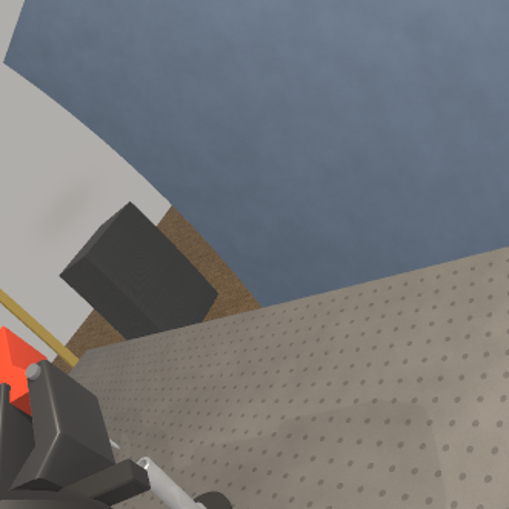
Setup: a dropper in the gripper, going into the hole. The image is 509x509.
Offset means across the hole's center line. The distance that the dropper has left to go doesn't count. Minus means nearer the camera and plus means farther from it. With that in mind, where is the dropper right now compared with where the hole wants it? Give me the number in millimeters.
+10.9 mm
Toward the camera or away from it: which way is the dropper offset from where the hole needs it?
Away
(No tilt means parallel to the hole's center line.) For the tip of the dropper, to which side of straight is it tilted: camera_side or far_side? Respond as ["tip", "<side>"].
["tip", "far_side"]
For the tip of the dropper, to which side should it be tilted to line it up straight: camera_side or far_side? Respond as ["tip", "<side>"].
["tip", "camera_side"]
